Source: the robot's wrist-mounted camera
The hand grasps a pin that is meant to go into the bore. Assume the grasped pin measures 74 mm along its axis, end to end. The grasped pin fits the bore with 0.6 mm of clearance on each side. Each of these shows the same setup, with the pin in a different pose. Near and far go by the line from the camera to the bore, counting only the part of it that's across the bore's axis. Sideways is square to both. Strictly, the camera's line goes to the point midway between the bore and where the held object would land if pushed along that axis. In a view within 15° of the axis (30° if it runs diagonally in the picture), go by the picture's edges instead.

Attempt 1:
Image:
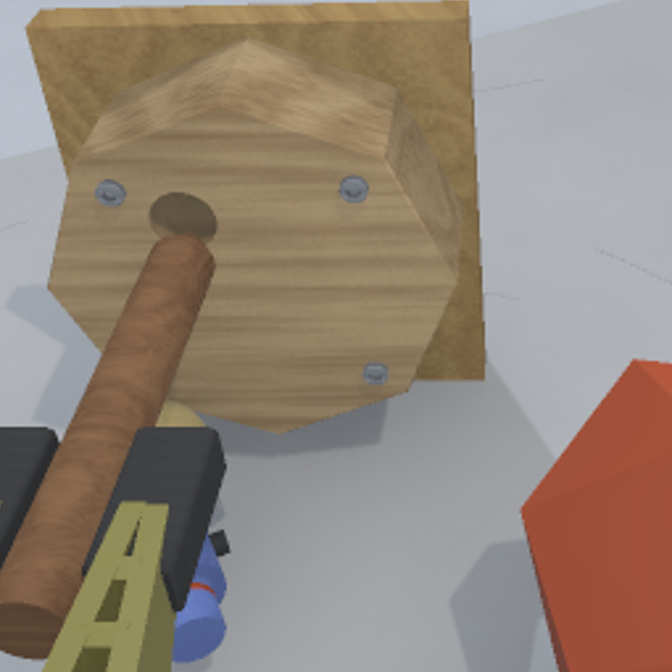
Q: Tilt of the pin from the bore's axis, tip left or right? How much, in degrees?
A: 0 deg
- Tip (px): [192, 238]
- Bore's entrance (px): [183, 221]
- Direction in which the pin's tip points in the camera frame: [0.03, -0.57, 0.82]

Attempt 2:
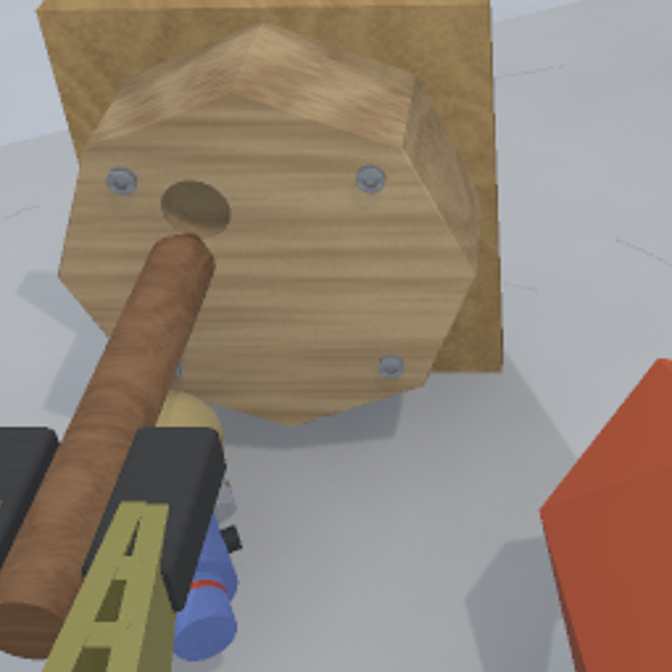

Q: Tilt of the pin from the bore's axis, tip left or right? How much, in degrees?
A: 0 deg
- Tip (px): [192, 238]
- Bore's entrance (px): [195, 209]
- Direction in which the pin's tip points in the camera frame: [0.03, -0.57, 0.82]

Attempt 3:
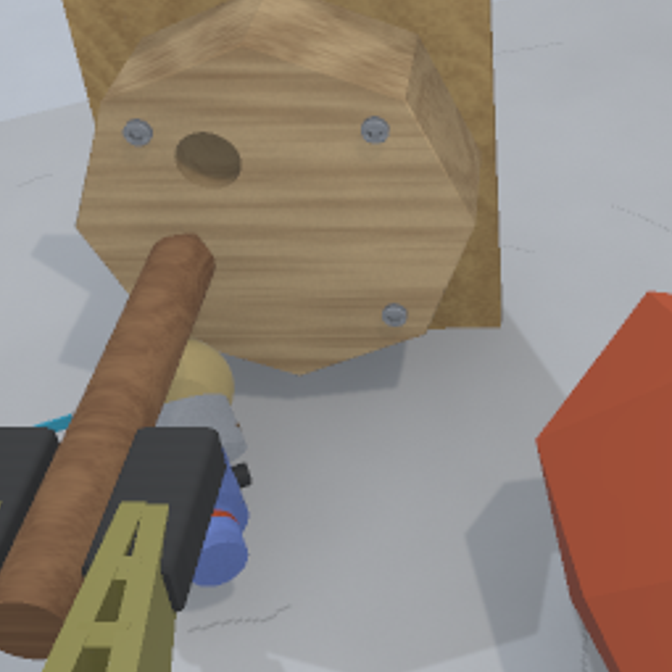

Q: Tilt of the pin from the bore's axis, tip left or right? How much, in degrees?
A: 0 deg
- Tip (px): [192, 238]
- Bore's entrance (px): [208, 160]
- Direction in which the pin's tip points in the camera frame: [0.03, -0.57, 0.82]

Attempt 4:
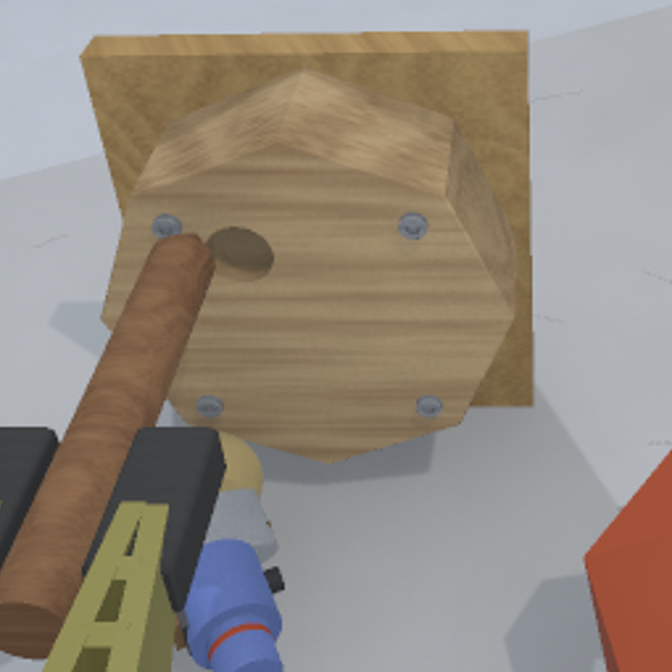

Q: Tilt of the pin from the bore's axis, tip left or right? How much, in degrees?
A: 0 deg
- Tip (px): [192, 238]
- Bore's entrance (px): [239, 255]
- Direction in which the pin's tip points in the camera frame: [0.03, -0.57, 0.82]

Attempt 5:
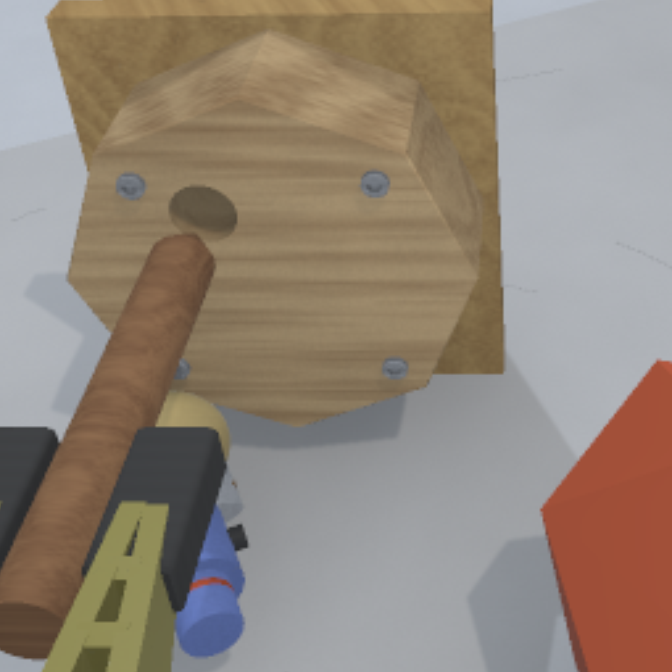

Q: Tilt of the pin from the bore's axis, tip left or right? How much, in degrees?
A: 0 deg
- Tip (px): [192, 238]
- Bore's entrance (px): [203, 214]
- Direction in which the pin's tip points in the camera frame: [0.03, -0.57, 0.82]

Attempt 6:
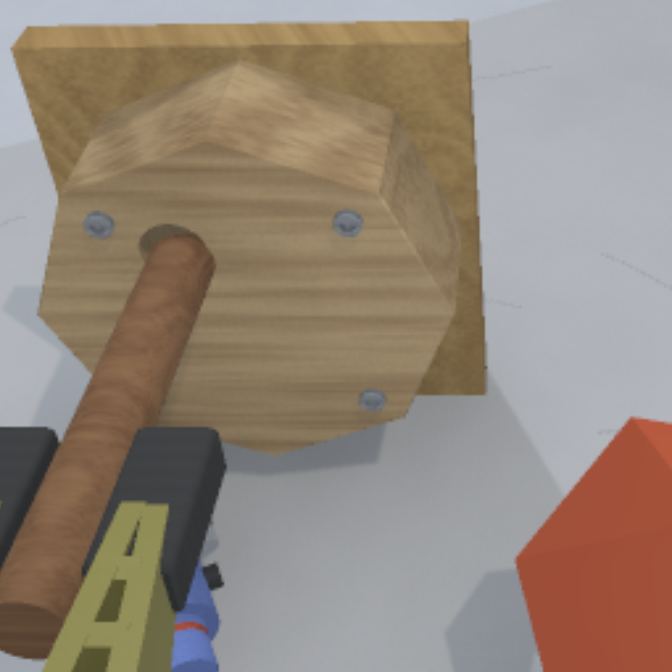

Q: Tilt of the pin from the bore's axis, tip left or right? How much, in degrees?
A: 1 deg right
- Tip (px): [192, 238]
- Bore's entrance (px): [173, 251]
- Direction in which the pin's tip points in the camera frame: [0.03, -0.57, 0.82]

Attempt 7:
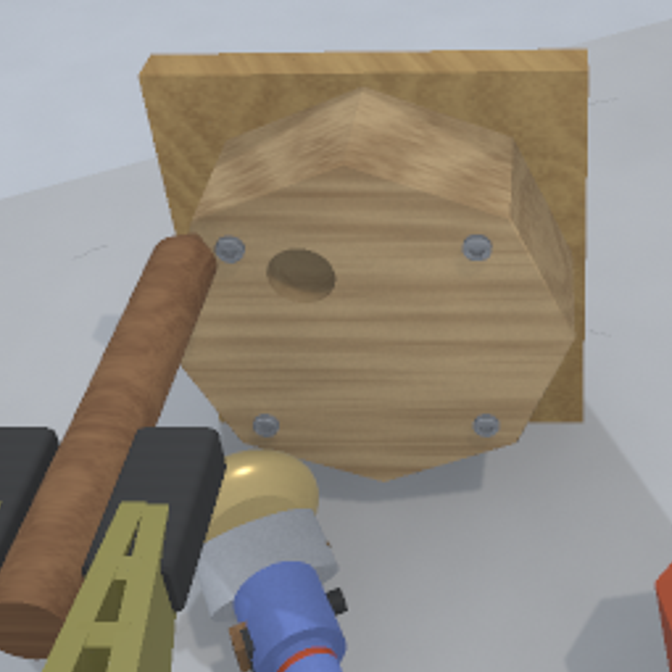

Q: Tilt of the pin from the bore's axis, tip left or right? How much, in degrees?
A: 0 deg
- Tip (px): [194, 239]
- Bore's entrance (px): [301, 276]
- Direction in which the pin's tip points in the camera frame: [0.03, -0.57, 0.82]

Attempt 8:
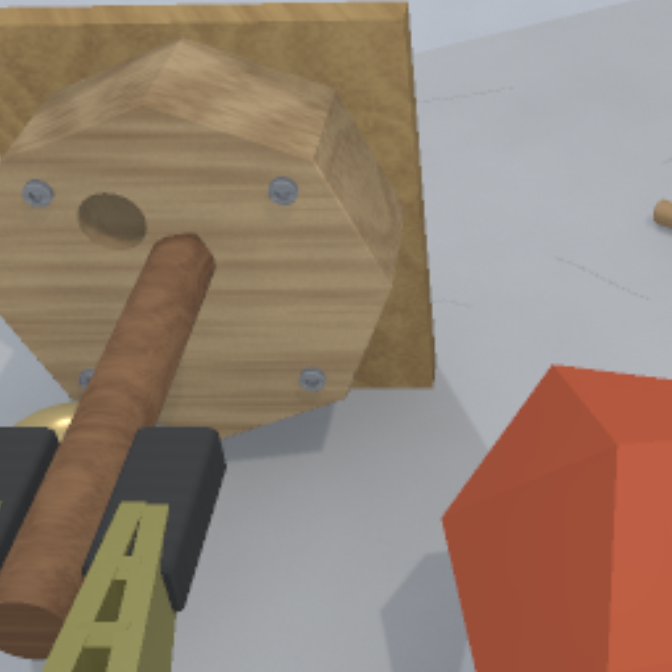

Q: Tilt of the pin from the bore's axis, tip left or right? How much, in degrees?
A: 1 deg left
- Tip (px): [192, 238]
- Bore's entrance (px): [112, 222]
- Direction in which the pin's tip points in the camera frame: [0.03, -0.57, 0.82]
